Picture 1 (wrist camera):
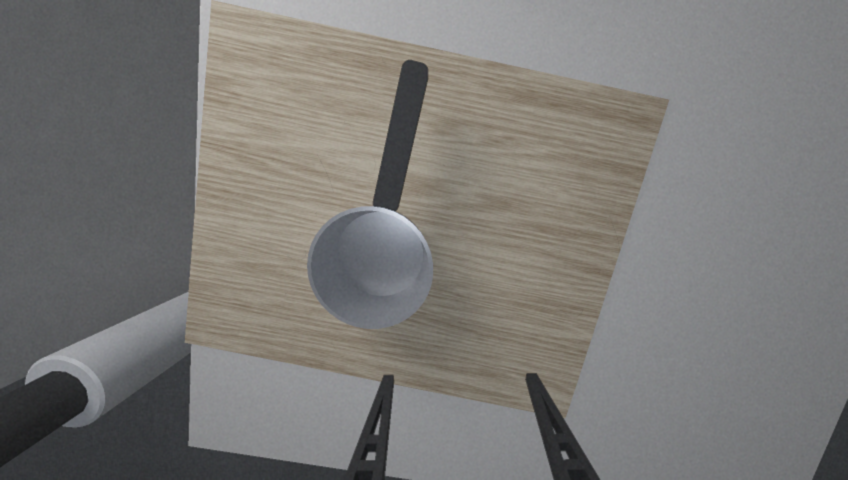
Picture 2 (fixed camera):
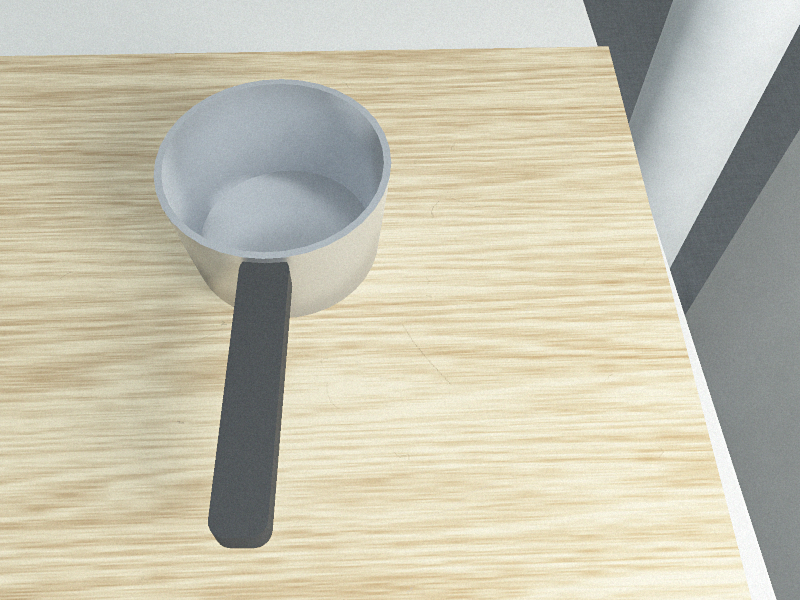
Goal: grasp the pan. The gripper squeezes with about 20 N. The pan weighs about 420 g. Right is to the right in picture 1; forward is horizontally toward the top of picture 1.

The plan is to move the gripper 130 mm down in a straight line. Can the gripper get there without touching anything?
Yes
